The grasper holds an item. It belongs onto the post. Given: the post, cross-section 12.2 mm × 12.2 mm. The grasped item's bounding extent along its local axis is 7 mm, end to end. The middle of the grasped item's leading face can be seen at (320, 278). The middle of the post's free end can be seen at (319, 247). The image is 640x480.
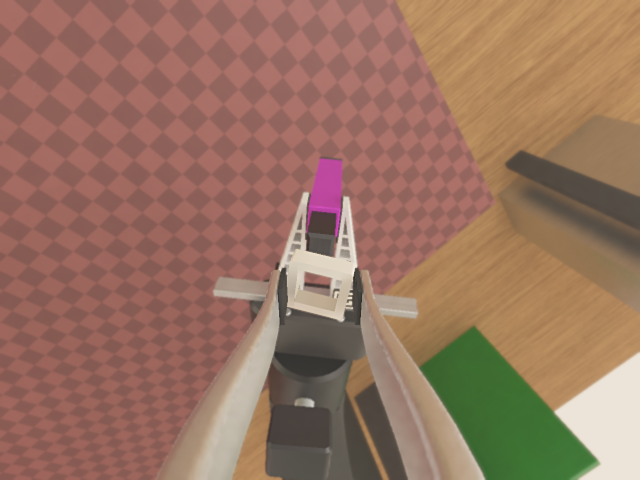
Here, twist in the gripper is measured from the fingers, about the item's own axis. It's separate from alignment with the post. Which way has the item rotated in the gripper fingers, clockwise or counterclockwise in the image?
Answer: Clockwise
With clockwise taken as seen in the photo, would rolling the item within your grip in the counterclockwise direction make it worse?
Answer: No
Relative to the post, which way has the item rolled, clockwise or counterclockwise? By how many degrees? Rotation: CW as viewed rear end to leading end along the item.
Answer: 4 deg clockwise
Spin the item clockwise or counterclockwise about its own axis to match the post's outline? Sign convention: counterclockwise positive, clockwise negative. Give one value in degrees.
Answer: 4
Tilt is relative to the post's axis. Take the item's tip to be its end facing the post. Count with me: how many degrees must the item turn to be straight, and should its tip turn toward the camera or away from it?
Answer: 6 degrees, away from the camera.
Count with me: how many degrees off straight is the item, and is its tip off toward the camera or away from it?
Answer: 6 degrees, toward the camera.
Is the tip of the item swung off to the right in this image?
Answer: Yes.
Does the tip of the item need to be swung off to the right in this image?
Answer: No.
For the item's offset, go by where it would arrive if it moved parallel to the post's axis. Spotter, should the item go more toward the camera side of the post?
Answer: No
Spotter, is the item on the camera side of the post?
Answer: Yes
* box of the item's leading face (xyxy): [289, 248, 356, 307]
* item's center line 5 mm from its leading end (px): (318, 287)
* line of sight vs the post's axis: 30 deg
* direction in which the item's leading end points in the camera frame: [0.20, -0.54, 0.82]
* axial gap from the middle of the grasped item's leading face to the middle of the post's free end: 24.7 mm
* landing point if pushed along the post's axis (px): (324, 246)
